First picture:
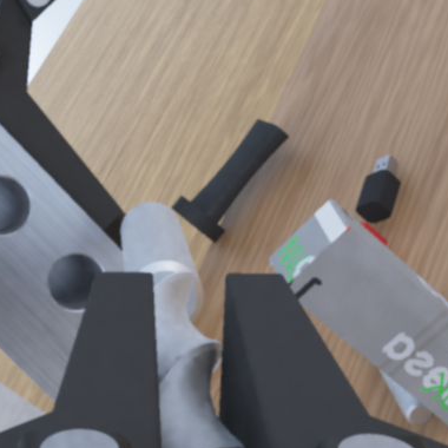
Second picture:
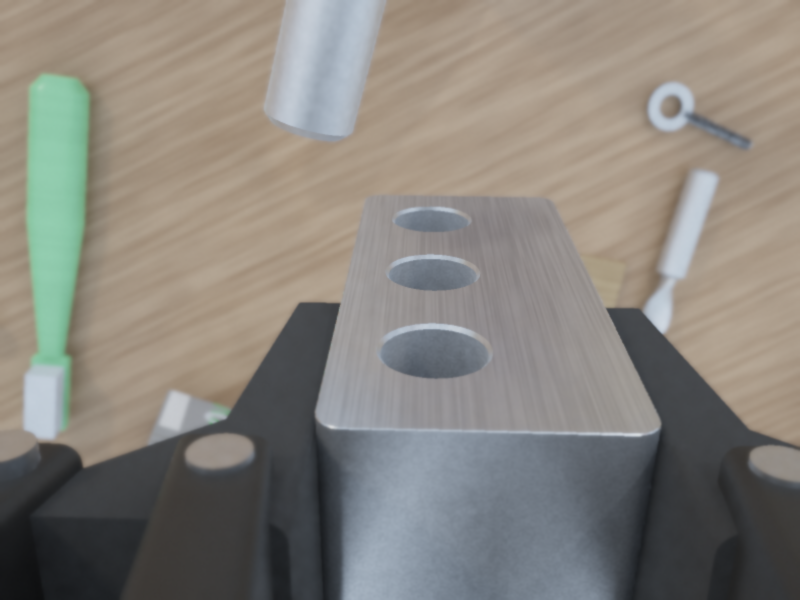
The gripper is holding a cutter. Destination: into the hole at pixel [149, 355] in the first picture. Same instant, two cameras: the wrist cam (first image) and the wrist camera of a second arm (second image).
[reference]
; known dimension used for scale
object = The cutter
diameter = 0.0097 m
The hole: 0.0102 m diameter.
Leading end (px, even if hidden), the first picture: (150, 229)
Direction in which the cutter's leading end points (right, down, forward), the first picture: [-0.01, -0.27, 0.96]
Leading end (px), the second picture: (306, 128)
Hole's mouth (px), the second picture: (431, 218)
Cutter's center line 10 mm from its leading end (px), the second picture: (328, 34)
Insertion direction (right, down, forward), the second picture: [-0.01, 0.91, 0.41]
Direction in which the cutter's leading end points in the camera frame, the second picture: [-0.27, 0.88, 0.39]
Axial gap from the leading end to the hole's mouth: 16.6 mm
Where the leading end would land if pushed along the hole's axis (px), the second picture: (312, 271)
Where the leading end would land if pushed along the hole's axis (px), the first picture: (129, 225)

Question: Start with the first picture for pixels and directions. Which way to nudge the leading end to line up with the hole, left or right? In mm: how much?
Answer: Right, 3.8 mm

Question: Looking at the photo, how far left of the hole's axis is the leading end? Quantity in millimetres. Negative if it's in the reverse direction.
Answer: 3.8

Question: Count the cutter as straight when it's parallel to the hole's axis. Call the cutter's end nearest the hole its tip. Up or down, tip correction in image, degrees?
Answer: Down 11°

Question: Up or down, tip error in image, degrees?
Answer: Up 11°

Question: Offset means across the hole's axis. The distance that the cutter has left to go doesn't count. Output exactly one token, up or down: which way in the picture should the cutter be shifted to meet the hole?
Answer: down

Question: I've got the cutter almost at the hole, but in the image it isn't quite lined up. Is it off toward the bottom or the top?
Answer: top

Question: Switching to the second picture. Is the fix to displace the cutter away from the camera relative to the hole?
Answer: Yes
